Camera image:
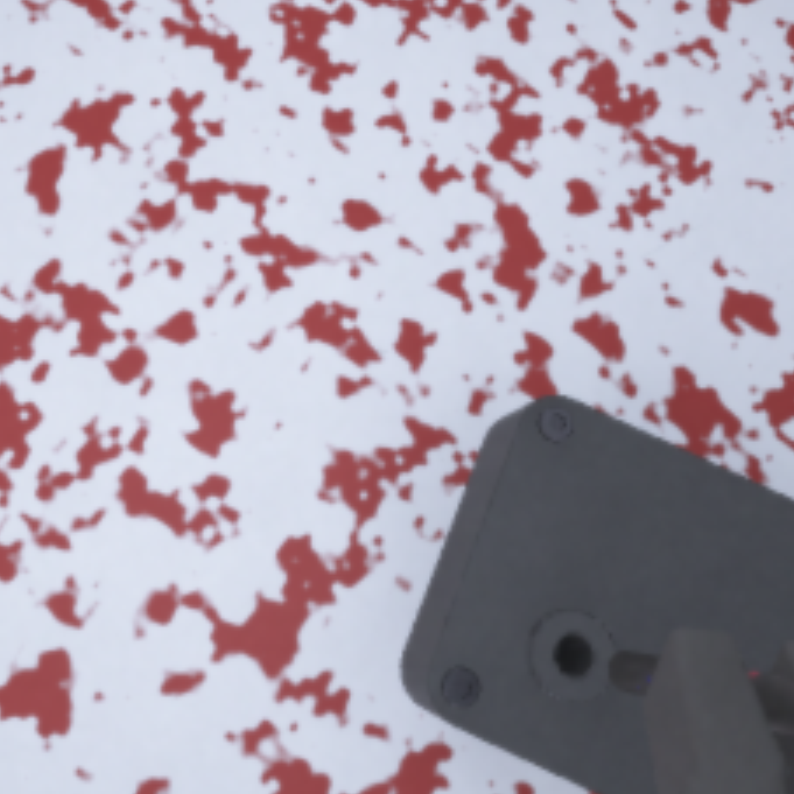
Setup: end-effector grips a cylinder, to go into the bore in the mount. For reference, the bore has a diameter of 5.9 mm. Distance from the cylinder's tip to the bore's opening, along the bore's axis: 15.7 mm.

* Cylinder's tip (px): (626, 671)
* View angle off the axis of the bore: 18.3°
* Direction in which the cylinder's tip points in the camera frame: [-0.10, 0.32, 0.94]
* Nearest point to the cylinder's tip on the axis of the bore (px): (611, 663)
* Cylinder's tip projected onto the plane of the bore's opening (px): (588, 663)

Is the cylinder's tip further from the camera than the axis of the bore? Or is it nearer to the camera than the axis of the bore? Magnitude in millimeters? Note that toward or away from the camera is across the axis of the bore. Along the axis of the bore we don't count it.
Further, 2.2 mm

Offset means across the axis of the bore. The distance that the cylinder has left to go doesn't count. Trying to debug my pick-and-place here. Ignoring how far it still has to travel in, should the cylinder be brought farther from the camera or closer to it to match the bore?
Closer

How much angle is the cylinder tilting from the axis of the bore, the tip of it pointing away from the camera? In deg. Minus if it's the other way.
0.1

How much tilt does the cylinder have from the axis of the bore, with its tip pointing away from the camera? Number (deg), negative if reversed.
0.1

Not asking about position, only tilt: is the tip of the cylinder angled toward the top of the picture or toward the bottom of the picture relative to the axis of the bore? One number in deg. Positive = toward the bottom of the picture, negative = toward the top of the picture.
0.0
